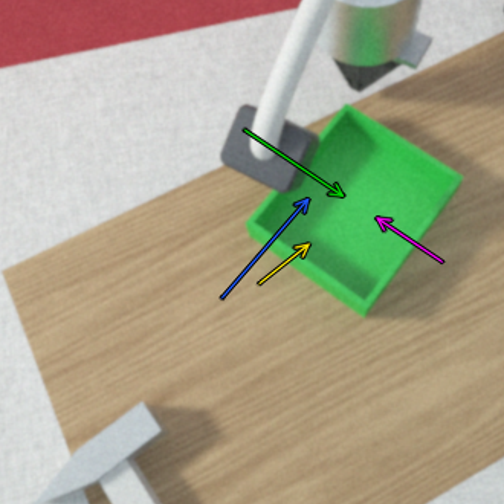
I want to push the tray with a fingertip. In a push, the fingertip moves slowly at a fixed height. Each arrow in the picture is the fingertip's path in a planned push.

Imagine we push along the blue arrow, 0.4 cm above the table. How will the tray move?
It slides, and turns clockwise by about 15° (seen from above).
